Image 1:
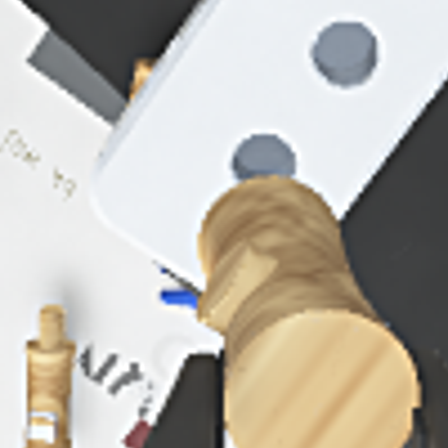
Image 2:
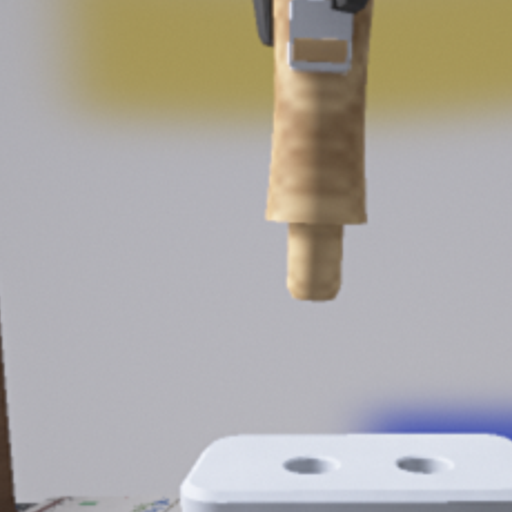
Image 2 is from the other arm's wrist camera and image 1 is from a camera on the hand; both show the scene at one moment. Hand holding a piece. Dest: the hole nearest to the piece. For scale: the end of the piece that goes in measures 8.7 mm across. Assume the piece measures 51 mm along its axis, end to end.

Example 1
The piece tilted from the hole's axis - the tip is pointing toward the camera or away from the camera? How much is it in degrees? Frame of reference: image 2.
away, 5°

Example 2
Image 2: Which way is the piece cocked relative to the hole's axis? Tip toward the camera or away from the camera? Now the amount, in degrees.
away, 5°

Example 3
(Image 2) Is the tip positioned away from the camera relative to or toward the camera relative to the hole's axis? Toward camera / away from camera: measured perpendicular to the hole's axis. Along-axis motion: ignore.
away

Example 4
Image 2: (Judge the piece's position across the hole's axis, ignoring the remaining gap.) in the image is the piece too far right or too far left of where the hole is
too far right

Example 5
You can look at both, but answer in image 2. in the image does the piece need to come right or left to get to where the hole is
left

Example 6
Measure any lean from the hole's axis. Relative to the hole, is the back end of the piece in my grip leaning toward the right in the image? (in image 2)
Yes
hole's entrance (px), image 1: (264, 164)
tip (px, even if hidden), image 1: (258, 212)
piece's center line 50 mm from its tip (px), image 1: (319, 397)
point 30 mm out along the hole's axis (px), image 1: (267, 232)
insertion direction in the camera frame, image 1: [0.03, -0.27, 0.96]
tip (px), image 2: (313, 297)
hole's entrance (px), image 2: (311, 464)
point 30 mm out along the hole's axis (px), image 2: (307, 285)
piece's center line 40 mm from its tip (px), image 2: (323, 14)
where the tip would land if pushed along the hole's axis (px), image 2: (316, 460)
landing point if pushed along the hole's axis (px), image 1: (257, 152)

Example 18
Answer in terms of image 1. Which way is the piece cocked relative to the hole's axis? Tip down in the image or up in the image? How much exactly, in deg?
0°

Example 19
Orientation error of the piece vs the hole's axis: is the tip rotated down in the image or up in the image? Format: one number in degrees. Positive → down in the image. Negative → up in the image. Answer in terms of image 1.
0
